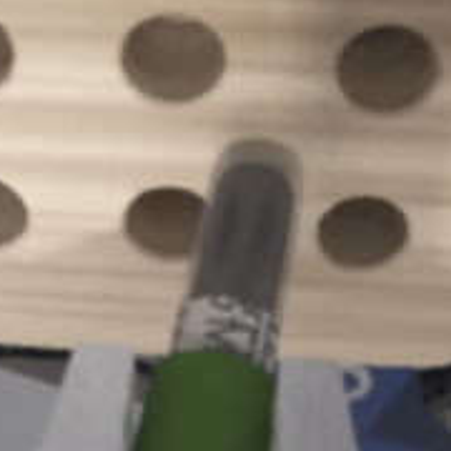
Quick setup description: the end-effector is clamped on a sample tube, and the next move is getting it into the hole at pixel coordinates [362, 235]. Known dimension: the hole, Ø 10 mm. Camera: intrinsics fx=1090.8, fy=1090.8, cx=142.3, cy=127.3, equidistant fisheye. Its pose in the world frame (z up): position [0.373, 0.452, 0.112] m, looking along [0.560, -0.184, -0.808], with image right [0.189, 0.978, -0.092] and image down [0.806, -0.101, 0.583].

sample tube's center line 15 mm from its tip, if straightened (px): [255, 286]

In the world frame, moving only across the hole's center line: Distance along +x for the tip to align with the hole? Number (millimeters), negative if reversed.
11

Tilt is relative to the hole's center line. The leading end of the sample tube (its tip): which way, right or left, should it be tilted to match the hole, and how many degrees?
Left, 8°

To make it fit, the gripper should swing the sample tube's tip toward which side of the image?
Left
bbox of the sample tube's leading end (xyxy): [216, 151, 299, 209]

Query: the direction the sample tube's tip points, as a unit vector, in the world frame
[-0.14, 0.15, -0.98]

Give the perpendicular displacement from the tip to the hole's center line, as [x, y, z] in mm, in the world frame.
[10.9, 10.0, 0.0]
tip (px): [257, 181]

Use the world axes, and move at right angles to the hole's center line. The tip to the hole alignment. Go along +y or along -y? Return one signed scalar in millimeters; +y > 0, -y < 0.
10

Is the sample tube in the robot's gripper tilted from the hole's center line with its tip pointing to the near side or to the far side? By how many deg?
8° to the near side
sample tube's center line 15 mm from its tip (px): [232, 302]

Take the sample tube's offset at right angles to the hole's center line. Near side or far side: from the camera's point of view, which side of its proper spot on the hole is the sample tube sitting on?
Near side

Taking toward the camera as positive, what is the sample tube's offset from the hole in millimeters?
10 mm
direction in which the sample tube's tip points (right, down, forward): [0.22, -0.70, 0.69]
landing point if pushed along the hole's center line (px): [257, 164]
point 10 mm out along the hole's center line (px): [369, 300]
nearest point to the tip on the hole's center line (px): [364, 252]
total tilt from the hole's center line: 12°
